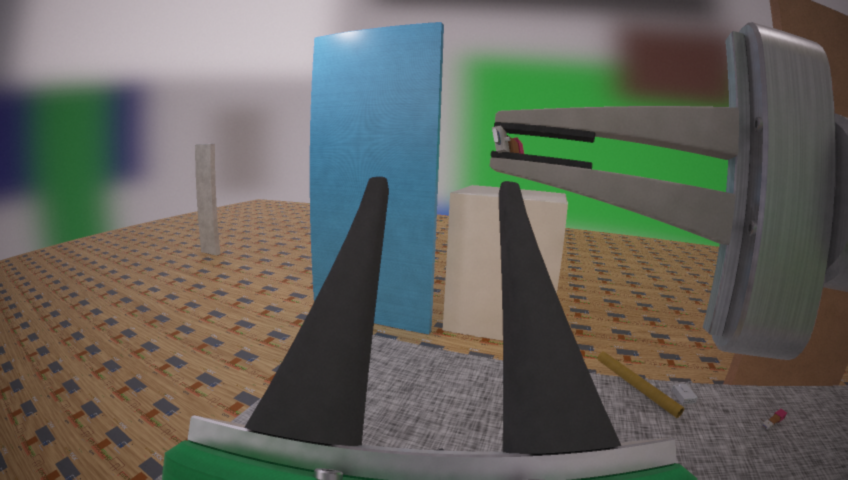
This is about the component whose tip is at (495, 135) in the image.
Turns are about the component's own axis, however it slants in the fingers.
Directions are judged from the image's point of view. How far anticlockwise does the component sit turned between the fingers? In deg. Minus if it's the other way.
16
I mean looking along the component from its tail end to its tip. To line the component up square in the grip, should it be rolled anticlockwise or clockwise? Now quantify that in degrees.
anticlockwise, 16°
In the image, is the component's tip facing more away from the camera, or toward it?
toward
